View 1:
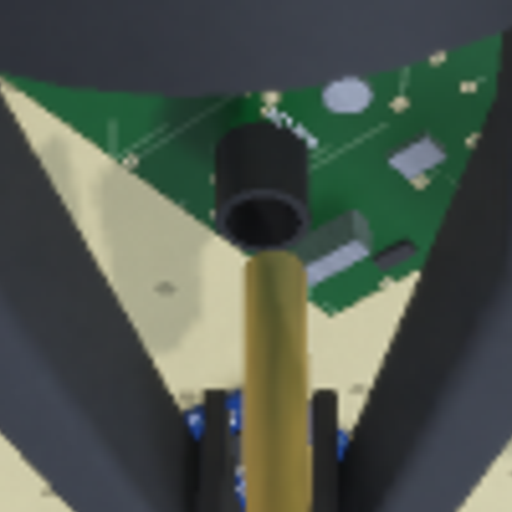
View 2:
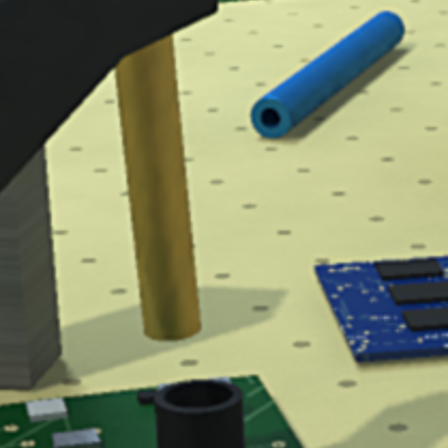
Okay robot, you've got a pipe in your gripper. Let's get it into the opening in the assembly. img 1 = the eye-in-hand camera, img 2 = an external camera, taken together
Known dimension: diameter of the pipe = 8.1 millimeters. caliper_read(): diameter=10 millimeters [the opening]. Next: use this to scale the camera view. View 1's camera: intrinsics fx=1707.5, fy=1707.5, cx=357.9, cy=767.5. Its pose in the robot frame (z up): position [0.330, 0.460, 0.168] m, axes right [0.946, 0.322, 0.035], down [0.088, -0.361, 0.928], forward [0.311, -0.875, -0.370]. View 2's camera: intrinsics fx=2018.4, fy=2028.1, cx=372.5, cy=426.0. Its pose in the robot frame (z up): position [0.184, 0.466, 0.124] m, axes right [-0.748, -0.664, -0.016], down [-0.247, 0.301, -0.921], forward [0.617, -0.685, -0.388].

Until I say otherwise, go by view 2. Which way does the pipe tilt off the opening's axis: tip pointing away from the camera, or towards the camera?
away
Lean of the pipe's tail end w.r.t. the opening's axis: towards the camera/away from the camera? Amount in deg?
towards, 4.4°
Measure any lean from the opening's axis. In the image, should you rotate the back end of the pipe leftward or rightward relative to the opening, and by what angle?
Rightward, 2.4°
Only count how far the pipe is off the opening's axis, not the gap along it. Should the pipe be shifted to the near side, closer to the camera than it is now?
No
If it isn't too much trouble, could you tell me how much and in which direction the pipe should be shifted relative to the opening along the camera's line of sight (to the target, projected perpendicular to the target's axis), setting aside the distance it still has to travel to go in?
3 mm away from the camera
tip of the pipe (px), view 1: (274, 272)
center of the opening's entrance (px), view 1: (263, 222)
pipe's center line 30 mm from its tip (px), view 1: (277, 462)
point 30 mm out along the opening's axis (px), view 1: (266, 414)
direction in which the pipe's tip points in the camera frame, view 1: [-0.04, -0.89, 0.45]
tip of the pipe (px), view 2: (172, 329)
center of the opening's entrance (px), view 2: (198, 395)
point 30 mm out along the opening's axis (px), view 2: (187, 191)
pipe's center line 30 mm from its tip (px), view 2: (150, 123)
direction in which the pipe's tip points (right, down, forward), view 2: [0.05, 0.89, 0.46]
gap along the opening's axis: 11 mm
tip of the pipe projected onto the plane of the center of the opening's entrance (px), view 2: (176, 403)
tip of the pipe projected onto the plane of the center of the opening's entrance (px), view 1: (273, 202)
